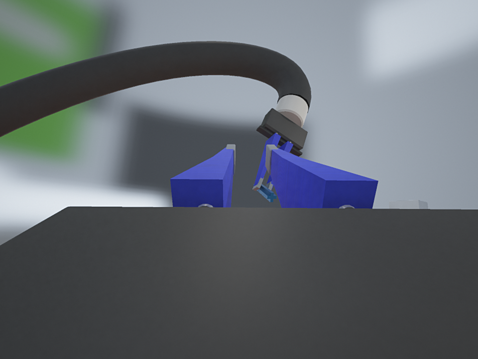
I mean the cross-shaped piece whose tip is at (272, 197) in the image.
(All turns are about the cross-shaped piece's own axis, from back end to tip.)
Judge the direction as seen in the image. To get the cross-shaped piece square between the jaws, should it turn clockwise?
Yes
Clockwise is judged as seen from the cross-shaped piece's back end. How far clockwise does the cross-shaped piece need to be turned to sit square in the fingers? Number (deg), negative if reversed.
-29
